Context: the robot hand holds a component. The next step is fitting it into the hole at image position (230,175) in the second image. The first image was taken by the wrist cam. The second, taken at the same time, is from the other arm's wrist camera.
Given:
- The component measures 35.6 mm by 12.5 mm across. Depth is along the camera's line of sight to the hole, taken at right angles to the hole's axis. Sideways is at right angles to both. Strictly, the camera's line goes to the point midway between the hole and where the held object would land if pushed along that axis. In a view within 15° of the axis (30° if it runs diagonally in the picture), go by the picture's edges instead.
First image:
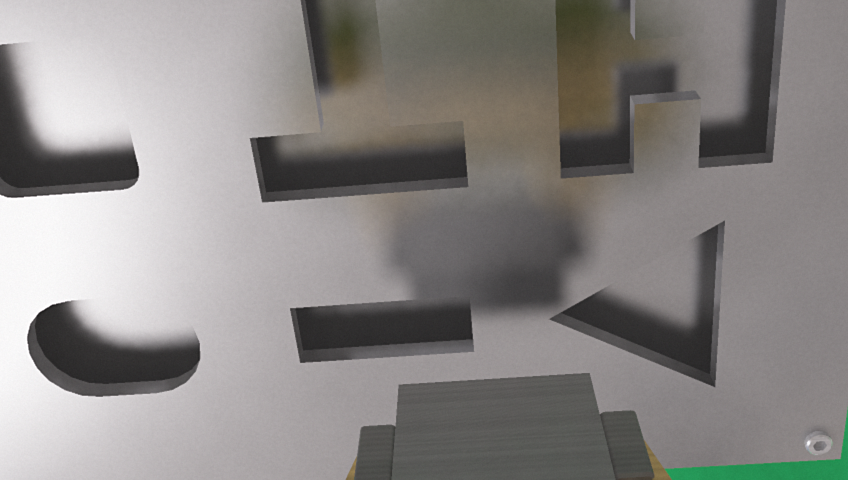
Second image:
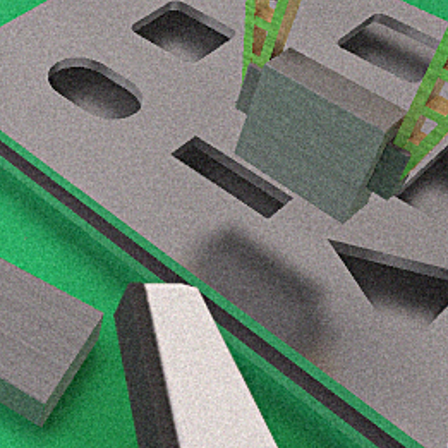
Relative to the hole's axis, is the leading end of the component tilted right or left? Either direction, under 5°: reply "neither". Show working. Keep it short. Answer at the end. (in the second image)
Leading end at [298, 178]
30 mm back along its center line: [329, 102]
If it were straight, that would be at [326, 103]
The difference has a component of 2.7 px right
At about 4.04 px/mm, that's 2.7 / 4.04 = 0.7 mm
Its back end leans asin(0.7 / 30) = 1° that way, so its leading end points left
Answer: neither
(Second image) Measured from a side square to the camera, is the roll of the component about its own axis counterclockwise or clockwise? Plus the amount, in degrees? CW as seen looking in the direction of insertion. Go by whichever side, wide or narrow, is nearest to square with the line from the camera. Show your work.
Across its leading end, its midline runs from [246, 146] to [353, 214]
Square to the camera, that would run from [238, 156] to [360, 202]
So it's rolled about 19° clockwise
Answer: Clockwise, 19°
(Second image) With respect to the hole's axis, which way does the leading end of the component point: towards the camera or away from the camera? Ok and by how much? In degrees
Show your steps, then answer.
If it were straight, the component would be seen about 47° from end-on
It's seen about 49° from end-on
Its back end leans 49 - 47 = 2° away from the camera, so its leading end points towards the camera
Answer: Towards, 2°
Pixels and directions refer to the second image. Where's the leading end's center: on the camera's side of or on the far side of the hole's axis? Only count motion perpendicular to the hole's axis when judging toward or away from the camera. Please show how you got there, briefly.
The second image: leading end at [298, 178], hole at [230, 175]
The first image: leading end at [495, 404], hole at [382, 330]
Let g be the gap along the axis, d the offset away from the second image's camera, and s the offset to the right in the second image
s ≈ 18.5 mm
In the second image it looks 5.0 mm out along the axis: 0.72 g + 0.69 d - 0.03 s = 5.0
In the first image it looks 11.8 mm out along the axis: 0.55 g - 0.69 d - 0.46 s = 11.8
Solving: g = 20.4 mm, d = -13.2 mm
Answer: Camera's side
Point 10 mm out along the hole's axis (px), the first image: [379, 358]
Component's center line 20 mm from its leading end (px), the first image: [500, 473]
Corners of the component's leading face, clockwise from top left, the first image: [400, 384], [587, 373], [588, 424], [406, 435]
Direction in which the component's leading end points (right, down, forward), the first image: [0.02, -0.44, 0.90]
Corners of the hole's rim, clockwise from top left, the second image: [170, 154], [195, 135], [293, 197], [267, 219]
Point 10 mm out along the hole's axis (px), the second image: [236, 153]
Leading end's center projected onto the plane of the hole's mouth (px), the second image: [281, 223]
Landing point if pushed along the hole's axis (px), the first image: [491, 344]
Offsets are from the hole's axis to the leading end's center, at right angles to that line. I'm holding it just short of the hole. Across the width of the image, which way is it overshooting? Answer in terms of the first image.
To the right.
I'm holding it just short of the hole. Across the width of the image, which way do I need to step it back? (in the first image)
To the left.
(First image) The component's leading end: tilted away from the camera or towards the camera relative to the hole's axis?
Away
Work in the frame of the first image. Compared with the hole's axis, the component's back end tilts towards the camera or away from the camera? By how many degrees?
Towards, 2°
